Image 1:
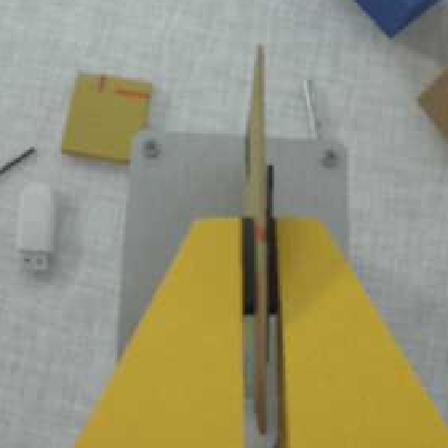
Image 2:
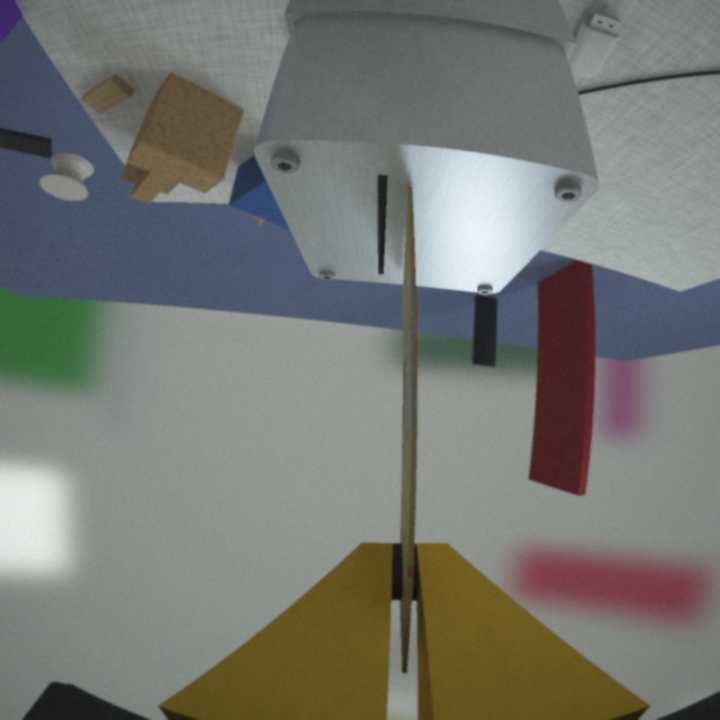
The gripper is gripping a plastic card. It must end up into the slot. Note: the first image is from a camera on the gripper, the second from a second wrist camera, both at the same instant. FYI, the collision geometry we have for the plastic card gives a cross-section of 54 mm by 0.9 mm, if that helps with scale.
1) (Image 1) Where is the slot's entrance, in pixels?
(267, 262)

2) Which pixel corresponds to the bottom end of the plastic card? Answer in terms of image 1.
(245, 251)

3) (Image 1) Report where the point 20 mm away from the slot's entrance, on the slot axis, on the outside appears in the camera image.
(279, 255)

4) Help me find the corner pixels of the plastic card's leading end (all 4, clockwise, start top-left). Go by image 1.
(243, 157), (246, 157), (247, 346), (244, 346)

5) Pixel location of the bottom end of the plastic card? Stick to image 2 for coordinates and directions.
(406, 251)

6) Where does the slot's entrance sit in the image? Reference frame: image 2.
(381, 237)

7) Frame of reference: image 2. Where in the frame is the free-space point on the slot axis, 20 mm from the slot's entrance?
(374, 316)

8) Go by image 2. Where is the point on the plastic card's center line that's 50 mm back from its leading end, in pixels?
(407, 461)

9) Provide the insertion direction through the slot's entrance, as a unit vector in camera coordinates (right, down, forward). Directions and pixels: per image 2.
[0.09, -0.99, 0.12]

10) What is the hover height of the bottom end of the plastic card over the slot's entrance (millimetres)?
2.3 mm

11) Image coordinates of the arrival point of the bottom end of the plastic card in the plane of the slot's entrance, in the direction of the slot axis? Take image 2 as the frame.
(407, 243)

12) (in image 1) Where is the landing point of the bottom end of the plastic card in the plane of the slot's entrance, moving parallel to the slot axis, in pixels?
(244, 252)

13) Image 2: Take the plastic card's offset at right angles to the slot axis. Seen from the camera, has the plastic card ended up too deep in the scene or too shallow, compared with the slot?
Too deep

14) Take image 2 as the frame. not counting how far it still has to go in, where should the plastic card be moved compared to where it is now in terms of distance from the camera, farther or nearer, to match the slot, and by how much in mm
nearer, 2.4 mm

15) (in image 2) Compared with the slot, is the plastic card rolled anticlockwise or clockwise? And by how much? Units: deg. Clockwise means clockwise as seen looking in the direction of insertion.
Anticlockwise, 2°

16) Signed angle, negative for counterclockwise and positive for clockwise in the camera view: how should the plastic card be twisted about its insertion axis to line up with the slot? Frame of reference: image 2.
2°

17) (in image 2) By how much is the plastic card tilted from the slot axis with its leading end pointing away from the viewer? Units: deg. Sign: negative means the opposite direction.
5

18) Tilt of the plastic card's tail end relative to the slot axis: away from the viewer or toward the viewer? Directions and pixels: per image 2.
Toward

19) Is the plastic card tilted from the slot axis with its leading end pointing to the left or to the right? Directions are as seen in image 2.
Left

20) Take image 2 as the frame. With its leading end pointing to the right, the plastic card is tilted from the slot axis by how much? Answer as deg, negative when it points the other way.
-4

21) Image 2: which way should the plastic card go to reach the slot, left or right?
left

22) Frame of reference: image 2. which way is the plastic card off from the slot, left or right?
right

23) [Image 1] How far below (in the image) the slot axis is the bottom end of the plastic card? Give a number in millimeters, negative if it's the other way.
-2.6

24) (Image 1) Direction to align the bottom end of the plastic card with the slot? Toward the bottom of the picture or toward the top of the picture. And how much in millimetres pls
Down, 2.6 mm

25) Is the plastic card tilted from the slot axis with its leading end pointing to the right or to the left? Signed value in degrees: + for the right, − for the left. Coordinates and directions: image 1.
4
